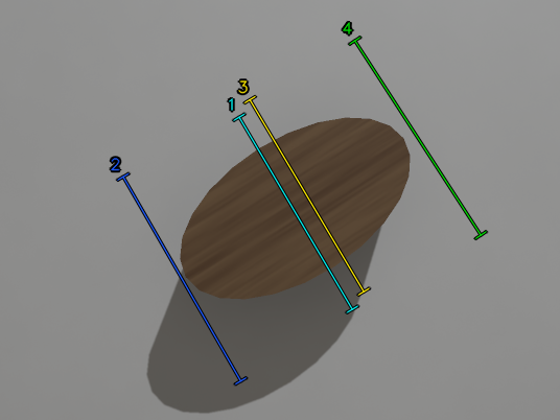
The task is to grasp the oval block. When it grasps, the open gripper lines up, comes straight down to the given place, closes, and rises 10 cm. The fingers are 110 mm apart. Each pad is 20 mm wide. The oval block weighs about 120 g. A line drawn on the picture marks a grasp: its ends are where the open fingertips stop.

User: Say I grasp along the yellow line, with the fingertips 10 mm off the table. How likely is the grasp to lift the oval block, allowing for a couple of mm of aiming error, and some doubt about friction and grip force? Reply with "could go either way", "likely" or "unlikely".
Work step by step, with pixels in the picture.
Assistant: Open fingertips: (249, 99) and (363, 291)
Way in: clear.
The fingers overlap it by 24 mm from their tips.
Width at the pads: 62 mm
Once gripped, the pads press on it head-on.
Weight: about 120 g
Center of mass: (295, 209), 9 mm horizontally from the middle of where it's gripped
The pads can hold that.
Answer: likely
